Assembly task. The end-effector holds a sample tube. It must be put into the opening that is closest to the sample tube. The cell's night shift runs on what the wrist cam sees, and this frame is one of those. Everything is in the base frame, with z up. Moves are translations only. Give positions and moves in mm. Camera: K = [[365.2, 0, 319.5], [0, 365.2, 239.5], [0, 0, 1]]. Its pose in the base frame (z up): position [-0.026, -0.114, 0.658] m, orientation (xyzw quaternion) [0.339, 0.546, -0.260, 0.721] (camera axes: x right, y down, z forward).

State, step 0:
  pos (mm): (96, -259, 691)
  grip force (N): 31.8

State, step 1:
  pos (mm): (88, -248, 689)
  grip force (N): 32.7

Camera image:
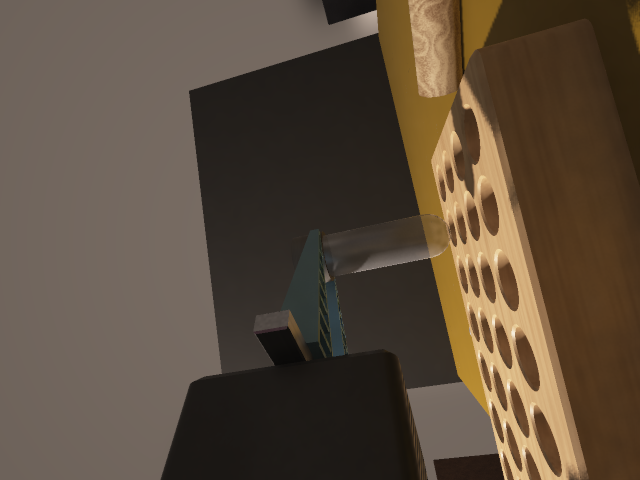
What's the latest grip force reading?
32.7 N
